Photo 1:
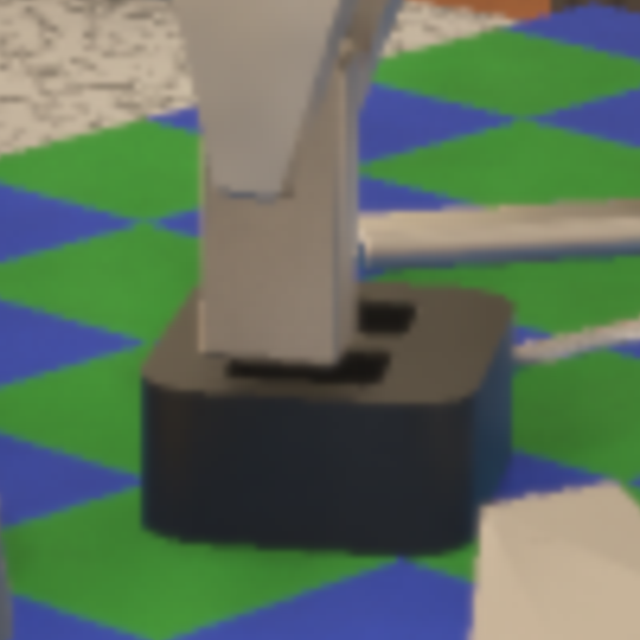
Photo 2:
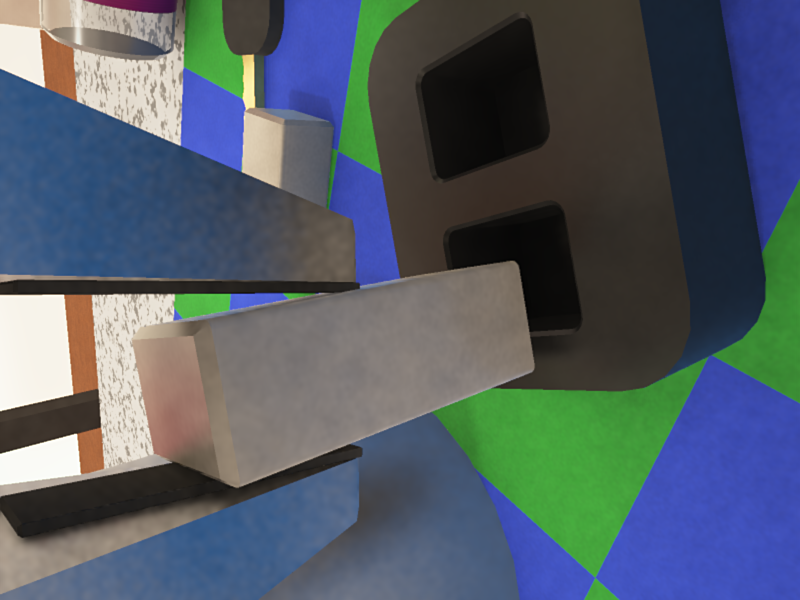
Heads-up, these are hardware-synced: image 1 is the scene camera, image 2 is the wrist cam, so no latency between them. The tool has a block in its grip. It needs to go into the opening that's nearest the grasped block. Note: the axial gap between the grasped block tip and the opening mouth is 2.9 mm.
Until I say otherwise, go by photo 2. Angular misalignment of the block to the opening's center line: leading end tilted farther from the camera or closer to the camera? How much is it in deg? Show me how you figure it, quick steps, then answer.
If it were straight, the block would be seen about 44° from end-on
It's seen about 43° from end-on
Its tail end leans 44 - 43 = 1° closer to the camera, so its leading end points farther from the camera
=> farther, 1°
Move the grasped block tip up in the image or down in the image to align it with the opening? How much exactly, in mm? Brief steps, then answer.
Leading end at (476, 318), opening at (505, 276)
Gap along the axis ≈ 2.9 mm
Pushed straight in, it lands at (492, 314)
Its miss has a component of 34.4 px down in the image
Scale that way ≈ 8.25 px/mm
Offset = 34.4 / 8.25 = 4.2 mm
=> up, 4.2 mm
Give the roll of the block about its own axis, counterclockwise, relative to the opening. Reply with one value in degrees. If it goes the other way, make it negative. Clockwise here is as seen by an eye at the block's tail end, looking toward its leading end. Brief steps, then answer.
Across its leading end, its midline runs from (469, 275) to (483, 361)
Matched to the opening, that would run from (468, 275) to (484, 361)
So it's rolled about 2° clockwise
=> -2
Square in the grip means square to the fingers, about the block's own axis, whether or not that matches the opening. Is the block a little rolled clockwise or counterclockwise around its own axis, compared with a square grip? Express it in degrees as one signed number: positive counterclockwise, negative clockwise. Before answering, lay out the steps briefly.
Across its leading end, its midline runs from (469, 275) to (483, 361)
Square in the fingers, that would run from (471, 274) to (481, 361)
So it's rolled about 4° counterclockwise
=> 4
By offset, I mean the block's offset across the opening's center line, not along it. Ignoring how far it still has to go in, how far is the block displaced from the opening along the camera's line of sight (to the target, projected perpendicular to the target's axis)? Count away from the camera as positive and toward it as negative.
+3.4 mm
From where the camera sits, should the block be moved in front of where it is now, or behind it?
in front
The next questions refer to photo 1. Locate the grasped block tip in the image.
(277, 348)
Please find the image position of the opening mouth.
(309, 363)
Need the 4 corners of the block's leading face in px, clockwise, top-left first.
(225, 330), (347, 340), (330, 367), (207, 357)
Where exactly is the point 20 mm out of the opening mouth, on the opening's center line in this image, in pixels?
(311, 201)
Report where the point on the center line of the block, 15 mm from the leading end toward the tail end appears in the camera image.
(279, 227)
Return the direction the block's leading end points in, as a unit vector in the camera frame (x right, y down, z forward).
[-0.01, 0.95, 0.30]
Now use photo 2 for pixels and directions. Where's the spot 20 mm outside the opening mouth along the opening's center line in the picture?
(374, 301)
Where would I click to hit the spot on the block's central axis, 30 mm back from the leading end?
(249, 380)
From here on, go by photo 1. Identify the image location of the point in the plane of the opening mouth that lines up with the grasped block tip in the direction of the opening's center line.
(277, 372)
